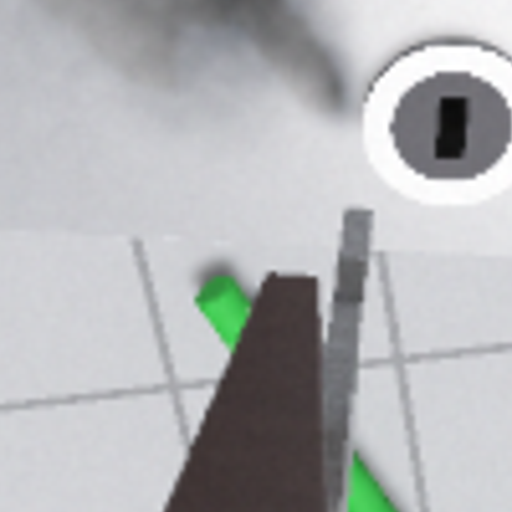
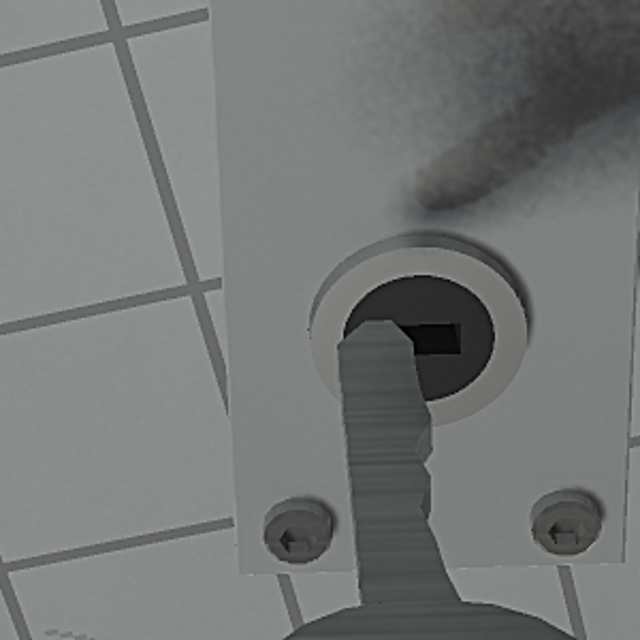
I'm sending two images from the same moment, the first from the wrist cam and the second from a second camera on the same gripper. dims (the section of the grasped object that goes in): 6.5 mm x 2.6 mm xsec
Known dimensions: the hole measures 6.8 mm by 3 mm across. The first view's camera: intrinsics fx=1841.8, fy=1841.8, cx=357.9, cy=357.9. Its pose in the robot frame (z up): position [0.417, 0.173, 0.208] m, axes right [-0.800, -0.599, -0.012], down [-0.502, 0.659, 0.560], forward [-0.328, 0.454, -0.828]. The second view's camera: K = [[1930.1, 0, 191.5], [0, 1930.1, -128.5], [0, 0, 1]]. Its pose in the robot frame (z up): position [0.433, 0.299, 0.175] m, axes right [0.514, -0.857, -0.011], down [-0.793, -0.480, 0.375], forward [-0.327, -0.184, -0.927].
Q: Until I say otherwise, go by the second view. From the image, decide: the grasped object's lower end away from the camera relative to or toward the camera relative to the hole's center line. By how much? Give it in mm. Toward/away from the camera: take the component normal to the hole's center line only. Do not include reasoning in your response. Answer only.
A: 9.3 mm toward

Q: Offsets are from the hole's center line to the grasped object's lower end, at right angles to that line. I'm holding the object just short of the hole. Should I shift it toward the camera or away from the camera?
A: I should shift it away from the camera.

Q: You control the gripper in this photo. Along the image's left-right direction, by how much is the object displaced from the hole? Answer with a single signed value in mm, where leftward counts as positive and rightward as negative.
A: +3.1 mm

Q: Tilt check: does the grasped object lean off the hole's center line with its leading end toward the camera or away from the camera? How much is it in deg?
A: 3 degrees away

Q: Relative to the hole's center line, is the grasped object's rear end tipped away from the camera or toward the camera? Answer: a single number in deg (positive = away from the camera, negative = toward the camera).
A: -3
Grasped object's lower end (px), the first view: [359, 216]
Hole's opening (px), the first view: [451, 127]
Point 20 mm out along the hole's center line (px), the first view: [458, 228]
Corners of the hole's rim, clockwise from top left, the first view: [439, 96], [469, 97], [463, 158], [434, 157]
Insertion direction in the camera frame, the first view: [0.01, -0.56, 0.83]
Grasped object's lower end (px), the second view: [378, 336]
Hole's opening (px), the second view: [418, 339]
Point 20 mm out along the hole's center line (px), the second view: [445, 504]
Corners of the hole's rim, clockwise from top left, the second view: [376, 325], [460, 323], [460, 353], [377, 356]
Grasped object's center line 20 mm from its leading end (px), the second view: [401, 505]
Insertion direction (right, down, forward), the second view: [0.01, -0.38, 0.93]
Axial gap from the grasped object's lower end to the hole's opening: 11.7 mm
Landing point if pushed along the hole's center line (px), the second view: [367, 249]
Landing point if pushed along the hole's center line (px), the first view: [360, 159]

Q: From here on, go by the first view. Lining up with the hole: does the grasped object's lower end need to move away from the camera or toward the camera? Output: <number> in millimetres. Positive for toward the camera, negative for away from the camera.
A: 3.3

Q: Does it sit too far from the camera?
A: Yes.
